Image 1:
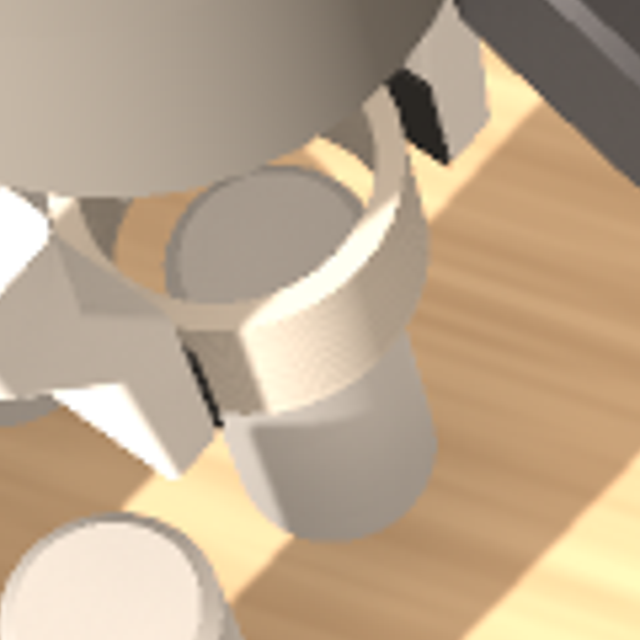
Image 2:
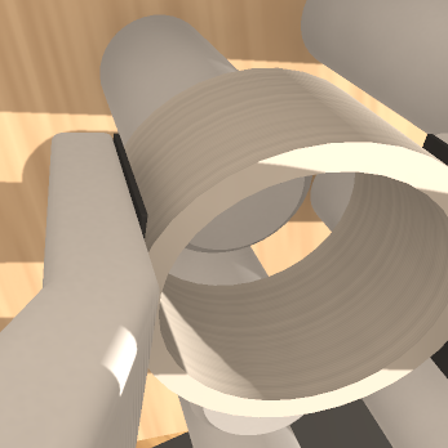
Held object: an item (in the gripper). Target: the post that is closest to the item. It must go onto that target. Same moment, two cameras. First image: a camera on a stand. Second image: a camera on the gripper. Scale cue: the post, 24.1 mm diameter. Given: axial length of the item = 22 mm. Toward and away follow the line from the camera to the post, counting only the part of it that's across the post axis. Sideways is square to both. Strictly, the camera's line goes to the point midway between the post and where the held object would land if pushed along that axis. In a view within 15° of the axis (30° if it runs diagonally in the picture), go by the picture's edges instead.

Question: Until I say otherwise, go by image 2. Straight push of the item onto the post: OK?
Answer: Yes. It's lined up and straight, so slide it straight on.
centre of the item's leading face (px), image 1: [257, 257]
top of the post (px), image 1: [270, 254]
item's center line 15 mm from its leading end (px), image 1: [235, 196]
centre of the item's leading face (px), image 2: [239, 197]
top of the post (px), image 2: [232, 191]
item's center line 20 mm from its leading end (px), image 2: [298, 289]
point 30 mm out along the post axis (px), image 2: [332, 347]
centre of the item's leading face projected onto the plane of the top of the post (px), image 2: [239, 196]
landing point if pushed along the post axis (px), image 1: [257, 258]
